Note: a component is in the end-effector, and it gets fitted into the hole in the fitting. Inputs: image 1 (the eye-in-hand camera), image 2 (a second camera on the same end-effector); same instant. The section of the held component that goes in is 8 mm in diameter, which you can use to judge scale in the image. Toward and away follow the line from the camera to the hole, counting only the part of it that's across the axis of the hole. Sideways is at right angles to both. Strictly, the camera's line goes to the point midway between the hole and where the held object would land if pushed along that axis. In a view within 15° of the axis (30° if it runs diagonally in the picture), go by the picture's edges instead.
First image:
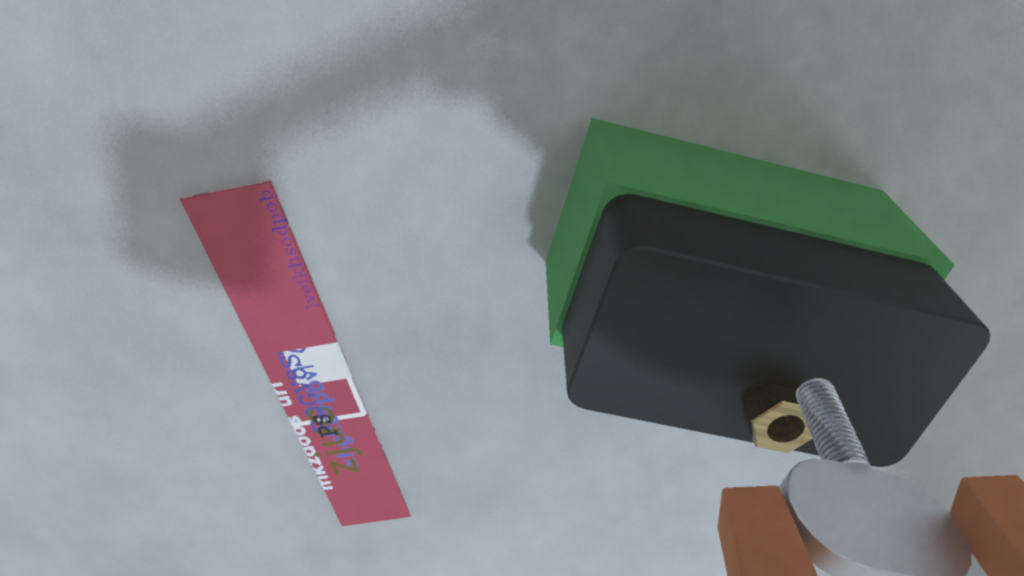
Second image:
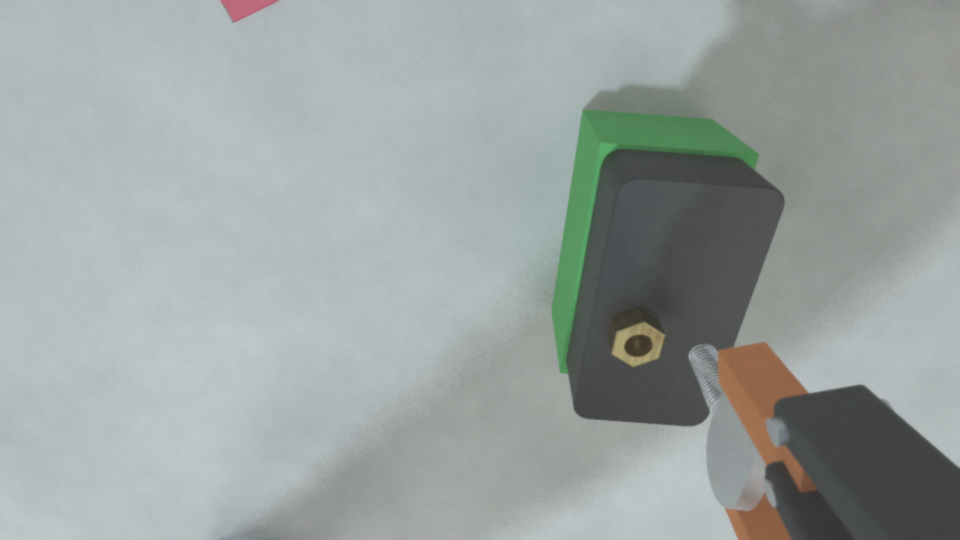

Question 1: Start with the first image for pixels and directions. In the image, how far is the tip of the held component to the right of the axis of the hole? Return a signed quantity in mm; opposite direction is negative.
8.8
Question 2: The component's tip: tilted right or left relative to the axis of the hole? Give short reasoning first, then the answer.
Tip at (814, 391)
30 mm back along its center line: (864, 507)
If it were straight, that would be at (870, 502)
The difference has a component of 7.7 px left
At about 5.94 px/mm, that's 7.7 / 5.94 = 1.3 mm
Its rear end leans asin(1.3 / 30) = 2° that way, so its tip points right
So: right
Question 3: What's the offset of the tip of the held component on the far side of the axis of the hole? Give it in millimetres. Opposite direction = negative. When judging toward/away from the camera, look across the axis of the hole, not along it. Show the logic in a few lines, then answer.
The first image: tip at (814, 391), hole at (785, 428)
The second image: tip at (702, 354), hole at (638, 345)
Let g be the gap along the axis, d the offset away from the first image's camera, and s the offset to the right in the first image
s ≈ 8.8 mm
In the first image it looks -5.4 mm out along the axis: 0.73 g + 0.69 d - 0.02 s = -5.4
In the second image it looks 16.1 mm across the axis (right is positive): -0.96 d + 0.28 s = 16.1
Solving: g = 6.3 mm, d = -14.2 mm
So: -14.2
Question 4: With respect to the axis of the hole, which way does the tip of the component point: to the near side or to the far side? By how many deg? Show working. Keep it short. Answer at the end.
If it were straight, the component would be seen about 45° from end-on
It's seen about 46° from end-on
Its rear end leans 46 - 45 = 1° to the far side, so its tip points to the near side
So: 1° to the near side
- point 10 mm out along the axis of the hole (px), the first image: (799, 460)
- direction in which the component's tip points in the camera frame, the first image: [0.03, -0.58, 0.82]
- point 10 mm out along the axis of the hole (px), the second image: (646, 367)
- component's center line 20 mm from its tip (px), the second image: (723, 402)
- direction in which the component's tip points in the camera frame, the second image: [0.09, -0.47, 0.88]
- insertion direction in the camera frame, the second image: [0.04, -0.49, 0.87]
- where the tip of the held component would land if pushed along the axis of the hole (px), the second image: (695, 341)
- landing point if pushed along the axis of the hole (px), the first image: (804, 372)
